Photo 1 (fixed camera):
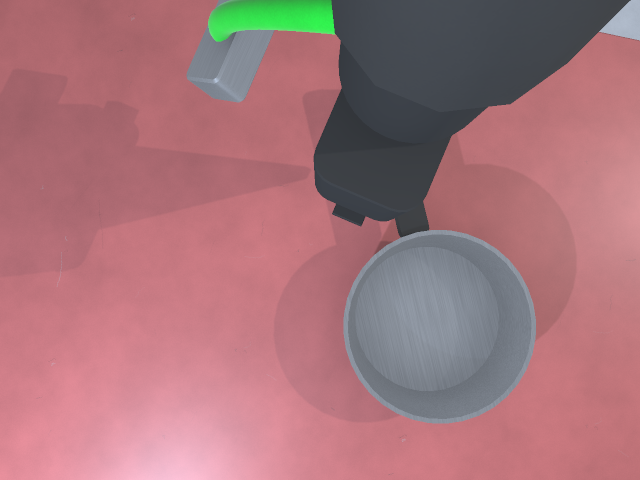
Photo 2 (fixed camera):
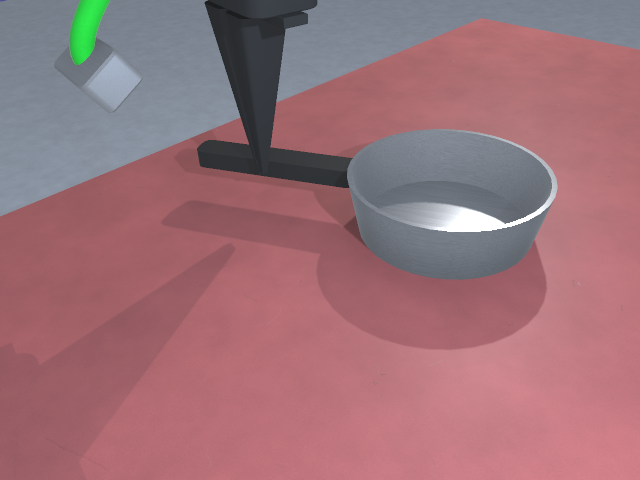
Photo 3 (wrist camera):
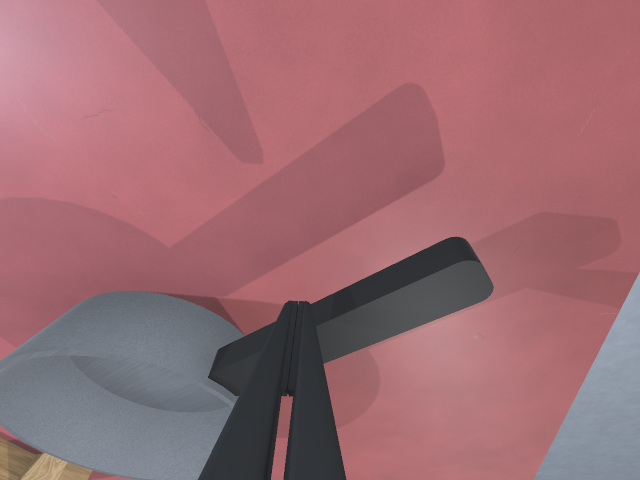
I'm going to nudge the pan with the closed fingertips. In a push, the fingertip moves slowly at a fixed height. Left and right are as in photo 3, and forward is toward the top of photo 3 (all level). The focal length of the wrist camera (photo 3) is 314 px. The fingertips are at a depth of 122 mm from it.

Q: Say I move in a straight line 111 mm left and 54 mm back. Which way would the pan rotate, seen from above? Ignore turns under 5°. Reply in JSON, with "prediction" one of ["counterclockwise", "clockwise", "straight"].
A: {"prediction": "counterclockwise"}
